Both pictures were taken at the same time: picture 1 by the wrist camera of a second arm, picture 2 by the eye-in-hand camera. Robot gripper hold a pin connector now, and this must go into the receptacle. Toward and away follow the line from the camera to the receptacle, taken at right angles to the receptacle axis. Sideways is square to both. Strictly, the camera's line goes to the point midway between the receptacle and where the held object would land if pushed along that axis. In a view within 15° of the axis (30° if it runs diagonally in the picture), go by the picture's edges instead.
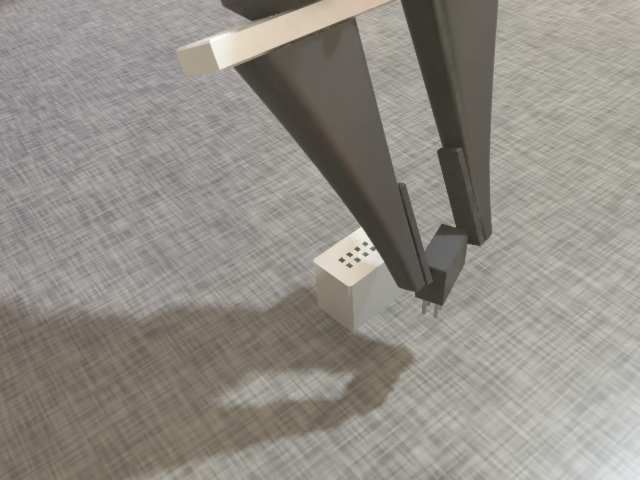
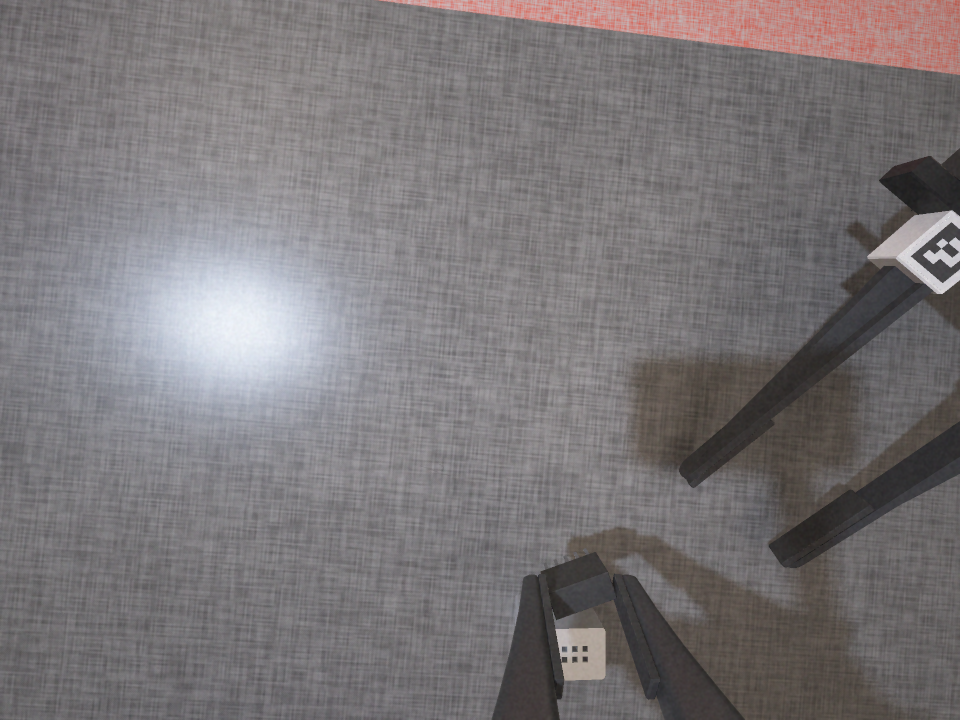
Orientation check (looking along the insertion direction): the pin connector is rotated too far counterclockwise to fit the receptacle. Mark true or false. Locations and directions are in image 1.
True
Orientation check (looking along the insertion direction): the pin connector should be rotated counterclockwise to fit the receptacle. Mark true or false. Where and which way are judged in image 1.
False
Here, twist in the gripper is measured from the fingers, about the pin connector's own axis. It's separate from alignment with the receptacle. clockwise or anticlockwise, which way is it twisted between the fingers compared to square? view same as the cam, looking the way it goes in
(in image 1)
anticlockwise
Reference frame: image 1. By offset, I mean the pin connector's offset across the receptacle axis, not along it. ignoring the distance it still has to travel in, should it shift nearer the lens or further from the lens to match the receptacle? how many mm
further from the lens, 21.4 mm
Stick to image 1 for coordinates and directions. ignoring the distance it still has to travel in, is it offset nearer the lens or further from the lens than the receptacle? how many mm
nearer the lens, 21.4 mm
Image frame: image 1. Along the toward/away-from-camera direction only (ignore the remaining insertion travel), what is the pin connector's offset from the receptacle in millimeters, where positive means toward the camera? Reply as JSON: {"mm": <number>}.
{"mm": 21.4}
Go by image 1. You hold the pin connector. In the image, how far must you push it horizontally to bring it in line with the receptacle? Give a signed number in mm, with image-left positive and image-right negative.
+23.3 mm
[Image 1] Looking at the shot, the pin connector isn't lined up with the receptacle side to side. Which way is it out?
Right
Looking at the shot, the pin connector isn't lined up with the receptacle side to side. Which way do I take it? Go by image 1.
Left
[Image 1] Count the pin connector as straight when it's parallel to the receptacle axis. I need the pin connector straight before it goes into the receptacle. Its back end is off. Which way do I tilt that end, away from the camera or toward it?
Toward the camera.
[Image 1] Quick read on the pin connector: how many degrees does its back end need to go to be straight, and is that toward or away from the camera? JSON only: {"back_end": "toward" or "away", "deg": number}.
{"back_end": "toward", "deg": 2}
